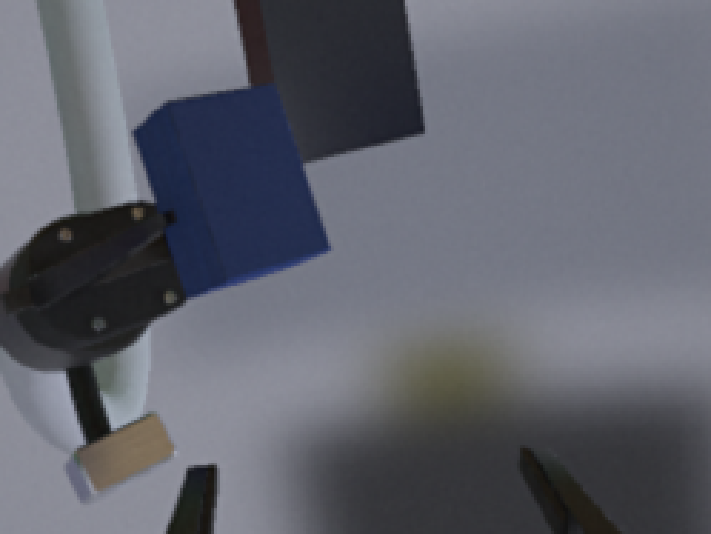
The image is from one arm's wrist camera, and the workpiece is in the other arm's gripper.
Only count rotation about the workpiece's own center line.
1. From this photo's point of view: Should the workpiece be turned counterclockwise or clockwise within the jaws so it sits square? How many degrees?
2.9° counterclockwise
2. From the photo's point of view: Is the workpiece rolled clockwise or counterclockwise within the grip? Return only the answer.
Clockwise
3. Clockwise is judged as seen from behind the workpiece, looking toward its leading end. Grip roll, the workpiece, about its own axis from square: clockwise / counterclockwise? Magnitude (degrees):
2.9° counterclockwise
